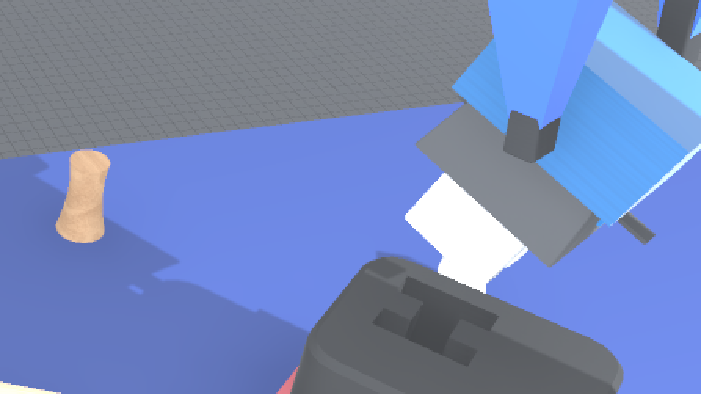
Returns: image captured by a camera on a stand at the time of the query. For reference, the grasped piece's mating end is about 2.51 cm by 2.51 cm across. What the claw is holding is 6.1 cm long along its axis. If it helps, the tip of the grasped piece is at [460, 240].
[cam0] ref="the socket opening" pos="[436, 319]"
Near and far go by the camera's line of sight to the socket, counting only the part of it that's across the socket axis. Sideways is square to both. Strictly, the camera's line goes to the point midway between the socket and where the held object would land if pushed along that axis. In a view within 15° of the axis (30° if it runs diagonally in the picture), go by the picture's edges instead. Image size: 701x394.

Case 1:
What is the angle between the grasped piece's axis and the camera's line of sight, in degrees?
63°
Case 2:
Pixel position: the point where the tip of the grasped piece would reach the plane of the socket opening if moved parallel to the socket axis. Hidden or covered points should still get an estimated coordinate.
[434, 306]
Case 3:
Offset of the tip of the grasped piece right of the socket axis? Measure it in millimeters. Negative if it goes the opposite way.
-1
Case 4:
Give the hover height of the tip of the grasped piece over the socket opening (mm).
22 mm
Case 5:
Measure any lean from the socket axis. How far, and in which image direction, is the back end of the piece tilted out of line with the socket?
20° to the right
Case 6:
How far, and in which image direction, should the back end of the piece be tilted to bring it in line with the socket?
20° to the left
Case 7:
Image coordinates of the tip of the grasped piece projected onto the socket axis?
[462, 252]
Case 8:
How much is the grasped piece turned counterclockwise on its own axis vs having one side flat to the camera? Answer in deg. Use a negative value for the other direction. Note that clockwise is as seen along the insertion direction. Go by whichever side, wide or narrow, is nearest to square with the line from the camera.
-6
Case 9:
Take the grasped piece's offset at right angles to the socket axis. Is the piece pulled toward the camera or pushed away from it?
pushed
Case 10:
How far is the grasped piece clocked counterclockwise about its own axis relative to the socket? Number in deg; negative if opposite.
-9
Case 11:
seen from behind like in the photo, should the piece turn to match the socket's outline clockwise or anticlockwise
anticlockwise
